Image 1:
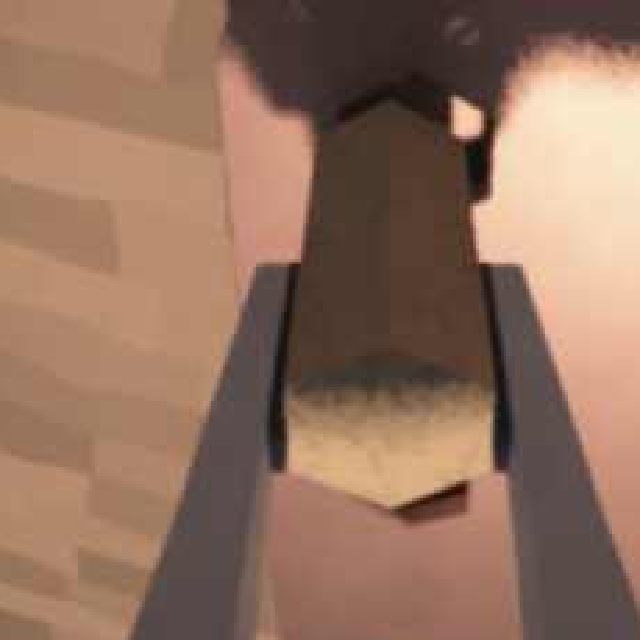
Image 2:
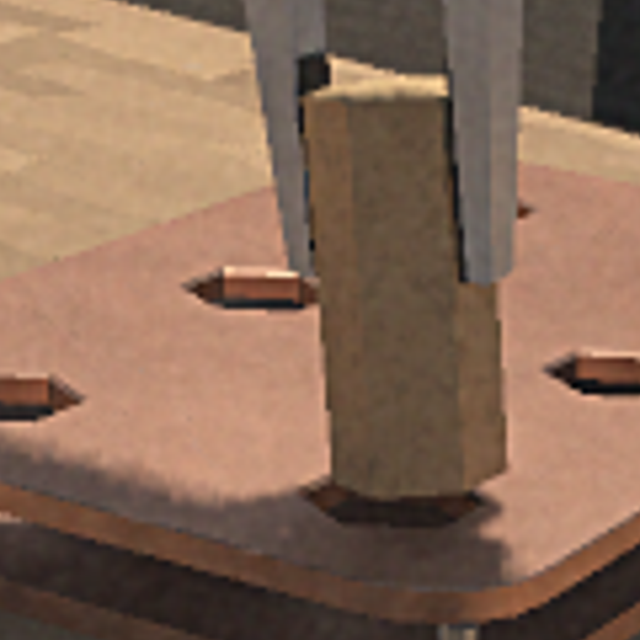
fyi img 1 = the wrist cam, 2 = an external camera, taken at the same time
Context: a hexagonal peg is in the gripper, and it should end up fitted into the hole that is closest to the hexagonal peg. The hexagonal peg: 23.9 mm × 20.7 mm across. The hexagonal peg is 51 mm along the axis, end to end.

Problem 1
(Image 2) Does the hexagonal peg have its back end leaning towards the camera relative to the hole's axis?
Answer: No

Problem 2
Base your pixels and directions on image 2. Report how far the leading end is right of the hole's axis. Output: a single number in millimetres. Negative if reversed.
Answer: 3.8

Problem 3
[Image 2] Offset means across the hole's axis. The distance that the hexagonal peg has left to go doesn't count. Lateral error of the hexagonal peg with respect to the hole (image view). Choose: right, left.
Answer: Right

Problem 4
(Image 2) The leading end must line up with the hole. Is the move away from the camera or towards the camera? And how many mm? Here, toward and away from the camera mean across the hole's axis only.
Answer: 0.1 mm towards

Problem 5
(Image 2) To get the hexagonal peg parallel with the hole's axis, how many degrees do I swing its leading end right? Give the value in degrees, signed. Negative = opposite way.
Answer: -7.3

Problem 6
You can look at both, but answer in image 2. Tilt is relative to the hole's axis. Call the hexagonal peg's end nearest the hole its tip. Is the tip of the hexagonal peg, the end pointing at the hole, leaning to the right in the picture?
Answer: Yes

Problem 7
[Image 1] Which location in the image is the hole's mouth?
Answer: x=415, y=153

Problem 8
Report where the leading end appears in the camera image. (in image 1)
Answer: x=389, y=174

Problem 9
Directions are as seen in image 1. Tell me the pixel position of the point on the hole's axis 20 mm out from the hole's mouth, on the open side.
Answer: x=394, y=227

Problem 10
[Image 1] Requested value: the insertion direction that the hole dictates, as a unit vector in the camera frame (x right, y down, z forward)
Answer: [0.16, -0.48, 0.86]

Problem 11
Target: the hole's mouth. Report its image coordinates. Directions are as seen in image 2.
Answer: x=390, y=496

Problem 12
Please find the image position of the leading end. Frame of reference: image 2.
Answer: x=420, y=476

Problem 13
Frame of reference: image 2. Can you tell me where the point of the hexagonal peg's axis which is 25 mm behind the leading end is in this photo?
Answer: x=407, y=292

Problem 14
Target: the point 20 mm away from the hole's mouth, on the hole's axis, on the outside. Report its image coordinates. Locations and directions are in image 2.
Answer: x=399, y=354

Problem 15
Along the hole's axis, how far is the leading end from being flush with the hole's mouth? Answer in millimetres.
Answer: 3.2 mm

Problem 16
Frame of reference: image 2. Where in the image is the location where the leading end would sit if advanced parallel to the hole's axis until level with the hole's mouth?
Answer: x=418, y=498

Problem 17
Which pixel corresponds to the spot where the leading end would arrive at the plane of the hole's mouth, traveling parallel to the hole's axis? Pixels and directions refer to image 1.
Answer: x=392, y=163
